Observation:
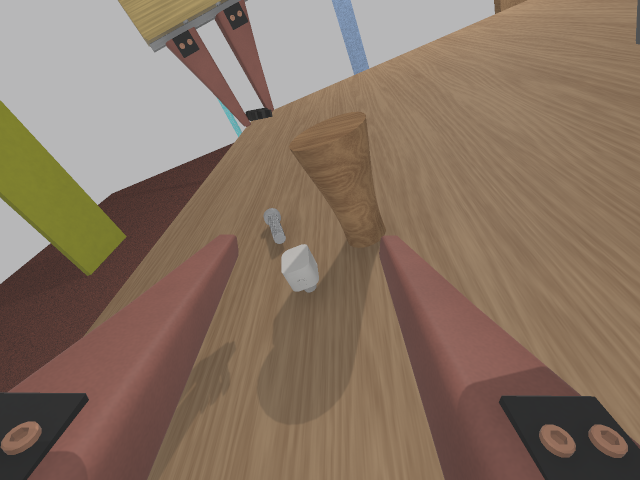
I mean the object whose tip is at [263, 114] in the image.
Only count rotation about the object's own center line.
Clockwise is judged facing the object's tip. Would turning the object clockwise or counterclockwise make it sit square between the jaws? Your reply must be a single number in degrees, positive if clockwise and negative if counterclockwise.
-19
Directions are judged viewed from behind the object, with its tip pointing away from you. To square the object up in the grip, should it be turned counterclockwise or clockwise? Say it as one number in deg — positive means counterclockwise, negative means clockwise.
-19
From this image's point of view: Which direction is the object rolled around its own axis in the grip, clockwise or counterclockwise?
Clockwise
